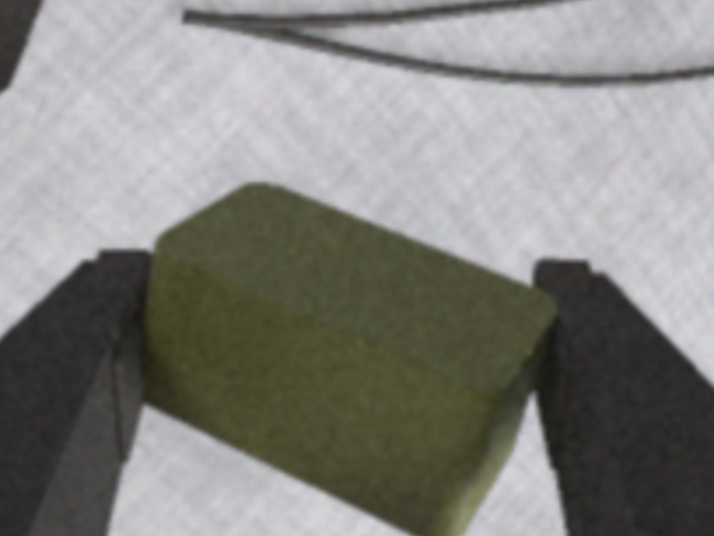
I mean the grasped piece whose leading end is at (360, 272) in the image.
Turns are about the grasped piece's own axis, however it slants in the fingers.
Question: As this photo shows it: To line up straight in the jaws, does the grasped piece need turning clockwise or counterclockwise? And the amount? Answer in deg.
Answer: Counterclockwise, 25.9°
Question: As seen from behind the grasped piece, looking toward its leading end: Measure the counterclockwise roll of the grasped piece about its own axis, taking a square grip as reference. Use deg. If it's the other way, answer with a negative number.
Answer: +25.9
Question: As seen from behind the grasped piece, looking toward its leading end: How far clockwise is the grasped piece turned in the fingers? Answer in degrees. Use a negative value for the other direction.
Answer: -25.9
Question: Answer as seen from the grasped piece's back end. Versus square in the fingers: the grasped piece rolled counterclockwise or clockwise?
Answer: Counterclockwise
